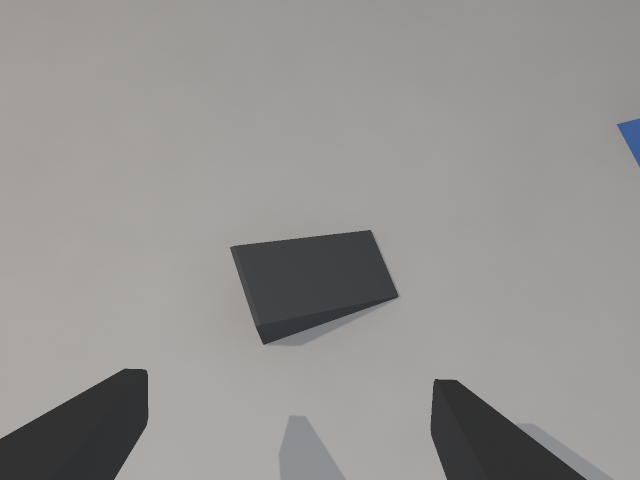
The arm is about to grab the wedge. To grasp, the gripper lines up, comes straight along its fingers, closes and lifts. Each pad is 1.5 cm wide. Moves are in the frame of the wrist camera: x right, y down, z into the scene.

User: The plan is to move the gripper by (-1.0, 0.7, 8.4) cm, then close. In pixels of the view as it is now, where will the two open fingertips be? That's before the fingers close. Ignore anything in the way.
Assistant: (186, 355) and (366, 361)

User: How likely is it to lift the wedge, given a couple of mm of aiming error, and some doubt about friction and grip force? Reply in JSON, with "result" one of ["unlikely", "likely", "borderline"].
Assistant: {"result": "unlikely"}

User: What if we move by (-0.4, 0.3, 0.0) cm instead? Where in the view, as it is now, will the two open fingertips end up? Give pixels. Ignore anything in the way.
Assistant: (131, 407) and (415, 417)

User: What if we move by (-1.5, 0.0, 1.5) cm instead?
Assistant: (112, 381) and (370, 389)

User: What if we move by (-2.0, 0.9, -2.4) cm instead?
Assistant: (23, 466) and (361, 477)

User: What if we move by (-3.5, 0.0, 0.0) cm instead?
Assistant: (14, 395) and (298, 404)

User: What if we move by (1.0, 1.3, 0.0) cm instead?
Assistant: (187, 444) and (471, 453)
